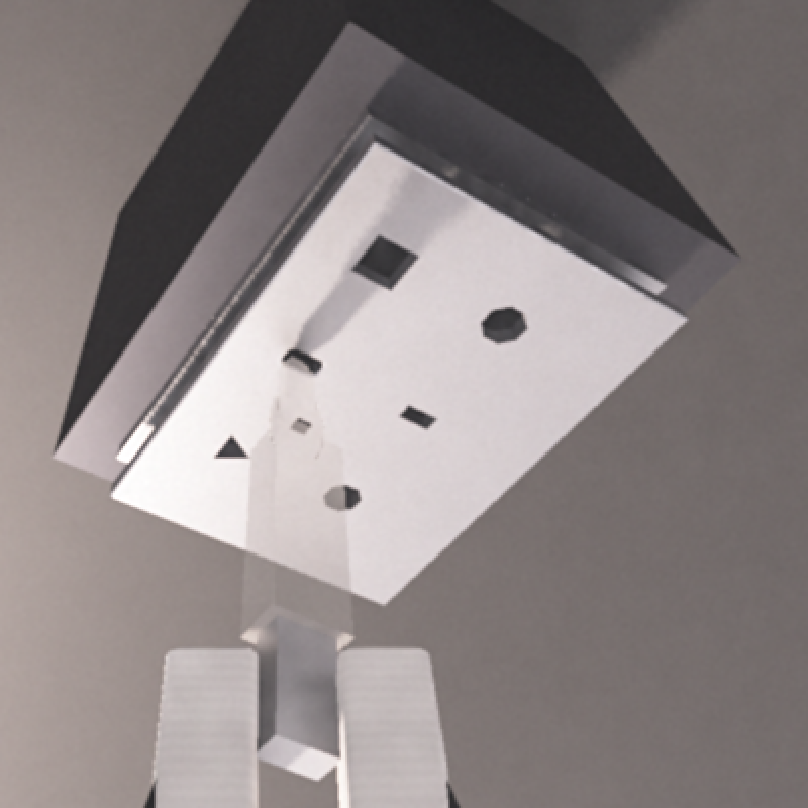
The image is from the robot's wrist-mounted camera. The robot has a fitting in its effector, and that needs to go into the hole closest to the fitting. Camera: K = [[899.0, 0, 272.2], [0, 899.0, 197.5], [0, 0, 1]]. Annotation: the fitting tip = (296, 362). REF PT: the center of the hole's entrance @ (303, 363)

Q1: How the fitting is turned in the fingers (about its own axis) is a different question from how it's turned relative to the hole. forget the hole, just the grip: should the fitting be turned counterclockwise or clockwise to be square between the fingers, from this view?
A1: counterclockwise
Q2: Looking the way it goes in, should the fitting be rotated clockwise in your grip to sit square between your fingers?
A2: No
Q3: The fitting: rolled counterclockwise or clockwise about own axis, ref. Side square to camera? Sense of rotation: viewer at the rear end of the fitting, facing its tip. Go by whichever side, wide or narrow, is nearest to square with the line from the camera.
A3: clockwise
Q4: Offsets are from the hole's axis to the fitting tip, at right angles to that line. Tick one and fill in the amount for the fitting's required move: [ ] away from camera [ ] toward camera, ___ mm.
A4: Away from camera, 1.2 mm
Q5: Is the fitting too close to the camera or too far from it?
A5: Too close
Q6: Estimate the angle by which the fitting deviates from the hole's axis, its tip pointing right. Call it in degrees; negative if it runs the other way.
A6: +1
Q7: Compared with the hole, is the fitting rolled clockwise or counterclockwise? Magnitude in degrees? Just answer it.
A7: 0°
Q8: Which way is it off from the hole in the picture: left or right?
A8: Left
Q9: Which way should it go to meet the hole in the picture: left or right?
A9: Right
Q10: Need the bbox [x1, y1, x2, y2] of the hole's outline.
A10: [280, 348, 325, 378]
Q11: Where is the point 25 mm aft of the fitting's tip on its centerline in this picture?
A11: (296, 470)
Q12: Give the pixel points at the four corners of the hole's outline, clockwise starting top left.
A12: (291, 348), (325, 364), (314, 378), (280, 362)
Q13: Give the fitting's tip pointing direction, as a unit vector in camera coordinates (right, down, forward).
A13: [0.02, -0.49, 0.87]
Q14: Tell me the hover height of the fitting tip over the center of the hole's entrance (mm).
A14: 1.0
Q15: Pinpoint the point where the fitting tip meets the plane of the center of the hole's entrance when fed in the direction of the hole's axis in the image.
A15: (296, 358)
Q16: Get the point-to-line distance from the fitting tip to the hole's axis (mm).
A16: 1.7
